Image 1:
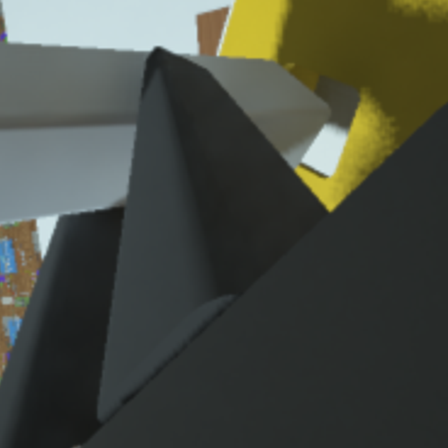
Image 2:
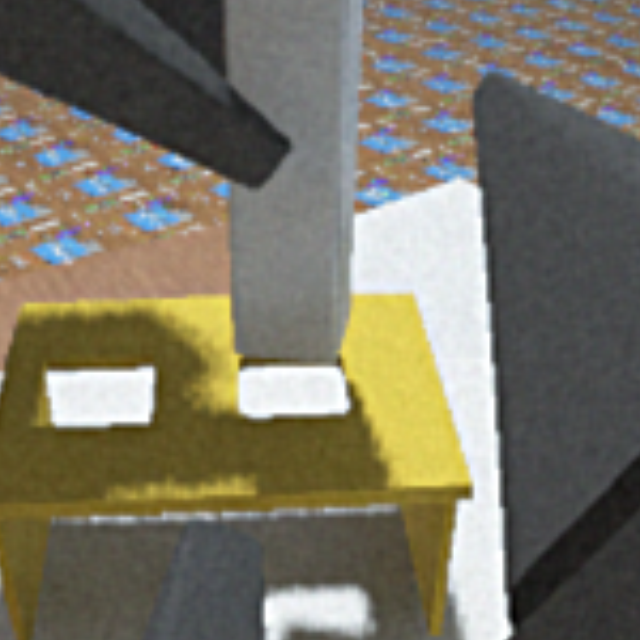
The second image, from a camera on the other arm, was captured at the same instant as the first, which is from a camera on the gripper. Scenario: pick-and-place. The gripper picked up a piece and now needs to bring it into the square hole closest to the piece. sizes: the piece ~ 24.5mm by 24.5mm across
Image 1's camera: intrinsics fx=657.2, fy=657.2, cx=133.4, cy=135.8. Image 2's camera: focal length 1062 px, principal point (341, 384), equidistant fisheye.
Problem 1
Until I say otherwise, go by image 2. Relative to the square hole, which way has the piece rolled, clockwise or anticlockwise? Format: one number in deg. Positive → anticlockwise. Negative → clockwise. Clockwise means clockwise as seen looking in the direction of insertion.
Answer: -15.1
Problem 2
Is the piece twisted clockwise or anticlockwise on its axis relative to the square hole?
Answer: Clockwise
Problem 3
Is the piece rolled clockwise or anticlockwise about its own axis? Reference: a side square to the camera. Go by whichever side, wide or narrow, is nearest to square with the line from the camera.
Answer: Clockwise
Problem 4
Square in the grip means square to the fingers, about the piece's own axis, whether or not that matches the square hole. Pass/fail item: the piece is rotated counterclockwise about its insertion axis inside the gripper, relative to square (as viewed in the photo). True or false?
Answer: True
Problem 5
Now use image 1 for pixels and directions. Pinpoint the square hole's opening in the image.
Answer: (306, 119)
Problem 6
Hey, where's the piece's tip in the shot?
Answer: (276, 120)
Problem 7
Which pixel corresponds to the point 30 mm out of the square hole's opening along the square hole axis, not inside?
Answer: (239, 122)
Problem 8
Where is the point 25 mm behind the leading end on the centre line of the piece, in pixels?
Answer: (214, 122)
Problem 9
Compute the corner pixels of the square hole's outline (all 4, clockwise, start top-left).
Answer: (283, 59), (364, 91), (330, 182), (256, 144)
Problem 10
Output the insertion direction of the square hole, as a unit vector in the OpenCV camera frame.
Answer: [0.73, -0.04, 0.68]
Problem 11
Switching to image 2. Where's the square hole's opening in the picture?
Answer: (292, 381)
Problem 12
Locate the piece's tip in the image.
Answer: (293, 331)
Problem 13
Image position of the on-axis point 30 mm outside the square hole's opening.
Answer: (293, 273)
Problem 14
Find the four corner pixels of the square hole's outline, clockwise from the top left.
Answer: (237, 353), (341, 350), (352, 411), (240, 416)
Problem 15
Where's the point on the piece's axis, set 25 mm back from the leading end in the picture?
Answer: (293, 237)
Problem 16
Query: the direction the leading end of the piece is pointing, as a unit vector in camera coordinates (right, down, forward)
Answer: [-0.03, 0.82, 0.57]
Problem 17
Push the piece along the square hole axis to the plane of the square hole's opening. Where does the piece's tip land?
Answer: (292, 382)
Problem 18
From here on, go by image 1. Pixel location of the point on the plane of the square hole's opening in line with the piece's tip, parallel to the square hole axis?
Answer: (306, 118)
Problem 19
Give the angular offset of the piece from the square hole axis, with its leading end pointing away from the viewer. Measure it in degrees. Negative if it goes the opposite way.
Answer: 0.0
